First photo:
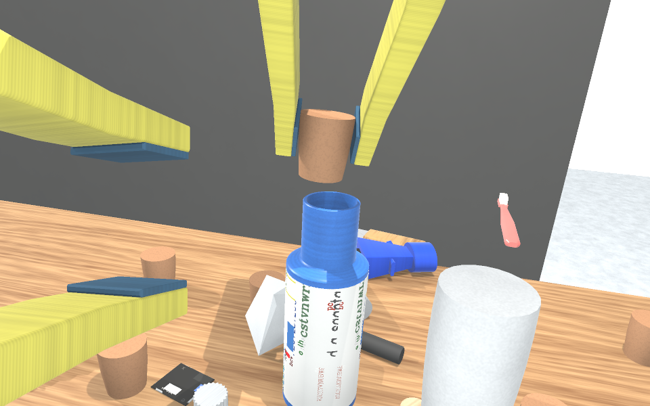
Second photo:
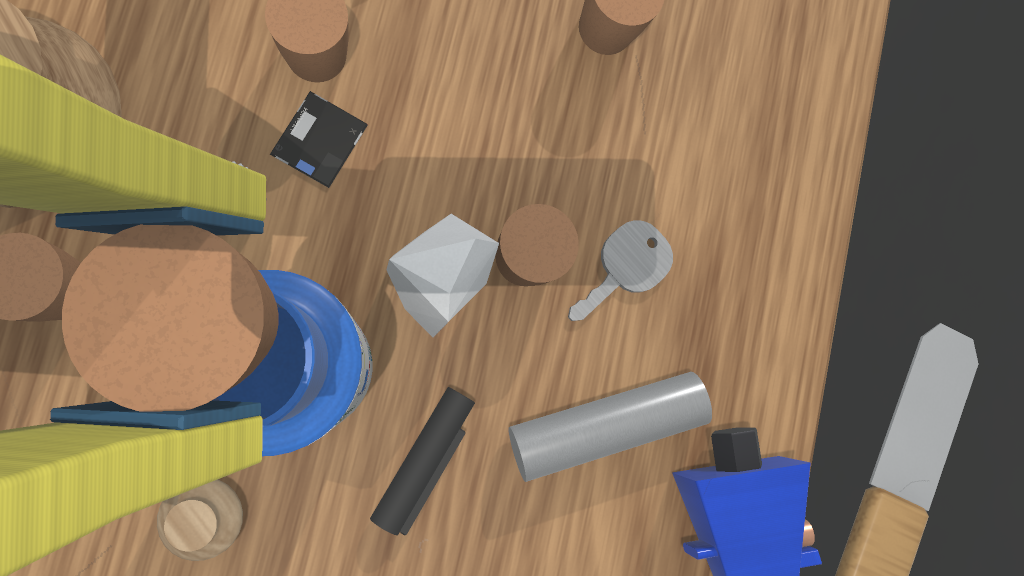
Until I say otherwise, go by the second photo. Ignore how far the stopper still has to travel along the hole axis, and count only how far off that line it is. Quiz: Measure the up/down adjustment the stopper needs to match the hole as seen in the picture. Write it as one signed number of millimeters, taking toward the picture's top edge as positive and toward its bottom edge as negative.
-6.2 mm

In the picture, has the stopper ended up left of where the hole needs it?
Yes

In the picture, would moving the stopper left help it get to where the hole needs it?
No

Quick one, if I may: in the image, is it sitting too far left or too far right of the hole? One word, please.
left

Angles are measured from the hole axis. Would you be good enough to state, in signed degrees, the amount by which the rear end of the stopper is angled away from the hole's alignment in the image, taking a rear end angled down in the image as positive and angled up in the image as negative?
+3°

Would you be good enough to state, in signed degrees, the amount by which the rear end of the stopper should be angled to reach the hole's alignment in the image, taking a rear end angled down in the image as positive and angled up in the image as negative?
-3°

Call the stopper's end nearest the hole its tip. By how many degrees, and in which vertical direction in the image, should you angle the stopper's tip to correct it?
3° down
